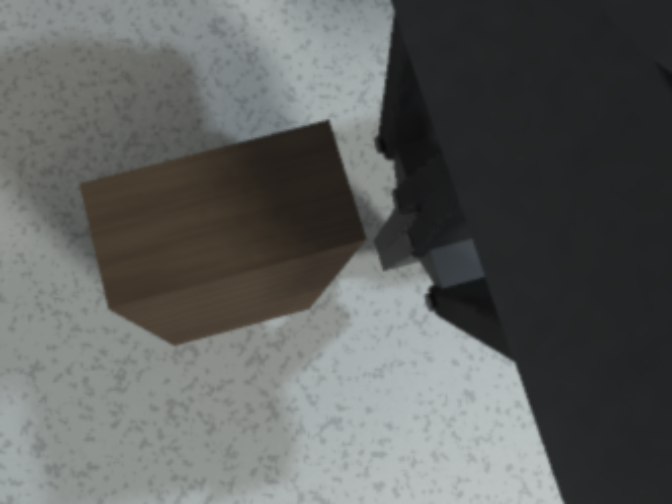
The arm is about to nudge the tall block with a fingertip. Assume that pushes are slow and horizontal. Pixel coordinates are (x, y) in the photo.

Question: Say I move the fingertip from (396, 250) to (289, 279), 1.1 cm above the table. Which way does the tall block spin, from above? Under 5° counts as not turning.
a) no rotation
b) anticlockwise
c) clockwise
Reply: a
